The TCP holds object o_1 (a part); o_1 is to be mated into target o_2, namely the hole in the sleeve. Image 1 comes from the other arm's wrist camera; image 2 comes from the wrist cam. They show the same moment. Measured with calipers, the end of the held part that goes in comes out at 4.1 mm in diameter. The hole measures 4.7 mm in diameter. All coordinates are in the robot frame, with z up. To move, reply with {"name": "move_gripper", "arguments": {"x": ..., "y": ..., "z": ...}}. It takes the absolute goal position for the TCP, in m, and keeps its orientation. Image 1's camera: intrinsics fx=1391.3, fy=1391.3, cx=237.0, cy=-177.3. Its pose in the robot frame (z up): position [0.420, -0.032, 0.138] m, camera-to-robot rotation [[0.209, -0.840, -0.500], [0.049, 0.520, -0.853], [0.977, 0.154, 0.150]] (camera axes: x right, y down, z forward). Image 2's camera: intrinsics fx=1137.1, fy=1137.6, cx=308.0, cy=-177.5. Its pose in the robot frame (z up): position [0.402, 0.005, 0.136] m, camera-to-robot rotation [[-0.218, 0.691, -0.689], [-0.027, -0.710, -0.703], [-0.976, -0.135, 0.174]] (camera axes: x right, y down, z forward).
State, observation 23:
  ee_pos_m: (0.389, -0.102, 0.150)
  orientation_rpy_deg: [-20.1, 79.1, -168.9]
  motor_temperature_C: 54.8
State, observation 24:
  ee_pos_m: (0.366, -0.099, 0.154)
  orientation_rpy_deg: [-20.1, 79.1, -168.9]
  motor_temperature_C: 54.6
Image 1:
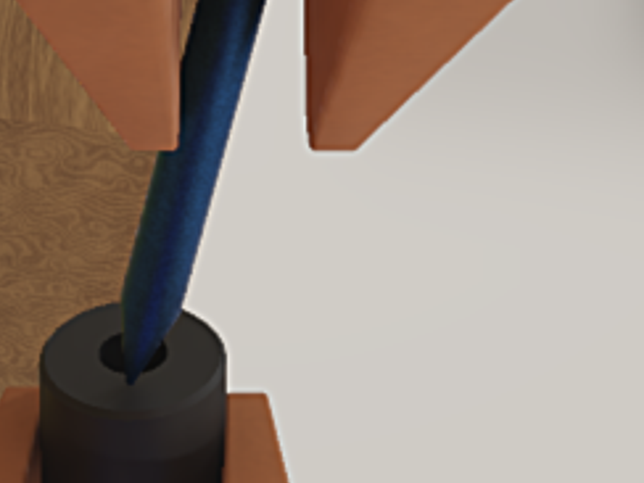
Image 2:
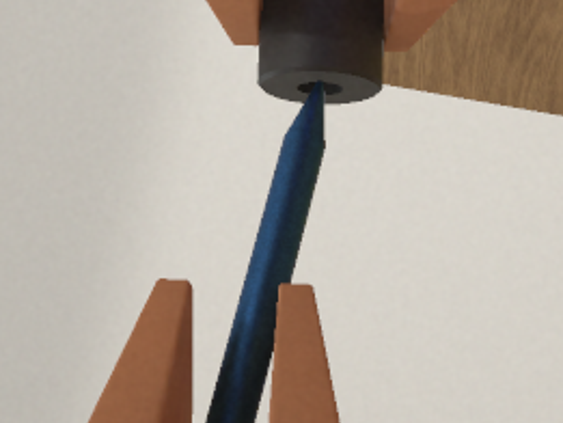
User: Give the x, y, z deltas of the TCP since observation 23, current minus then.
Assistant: (-0.023, 0.003, 0.004)
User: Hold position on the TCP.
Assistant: {"name": "move_gripper", "arguments": {"x": 0.366, "y": -0.099, "z": 0.154}}
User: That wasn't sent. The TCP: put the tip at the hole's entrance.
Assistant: {"name": "move_gripper", "arguments": {"x": 0.365, "y": -0.102, "z": 0.154}}
